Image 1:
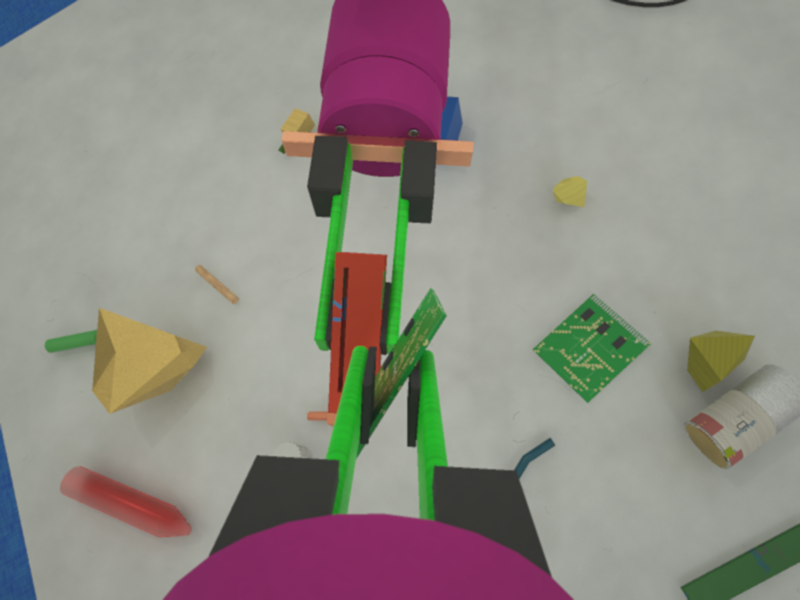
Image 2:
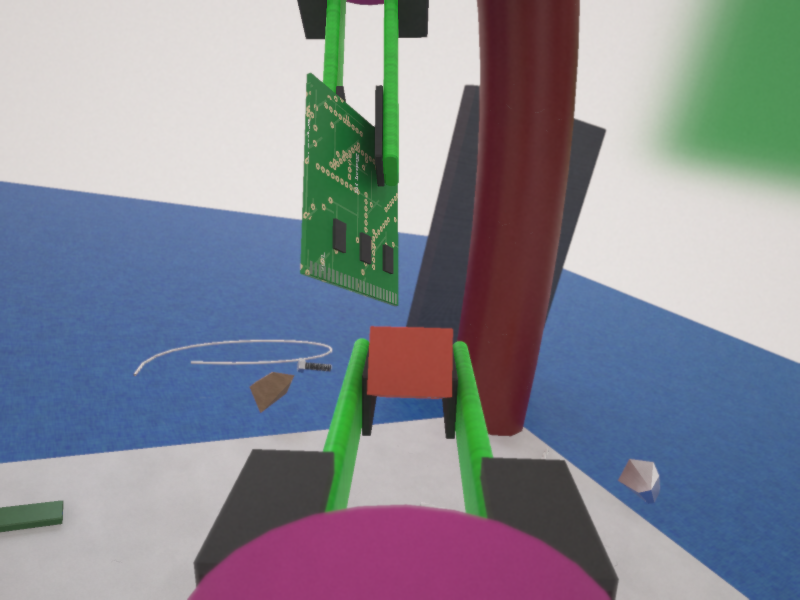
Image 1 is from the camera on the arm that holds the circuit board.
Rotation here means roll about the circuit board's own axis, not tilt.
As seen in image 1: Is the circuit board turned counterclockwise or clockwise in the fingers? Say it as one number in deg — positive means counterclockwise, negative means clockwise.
-28

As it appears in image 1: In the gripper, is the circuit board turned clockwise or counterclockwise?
Clockwise

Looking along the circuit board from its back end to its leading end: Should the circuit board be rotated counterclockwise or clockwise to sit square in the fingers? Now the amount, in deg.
28° counterclockwise

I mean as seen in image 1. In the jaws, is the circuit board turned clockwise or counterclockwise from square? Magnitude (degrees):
28° clockwise
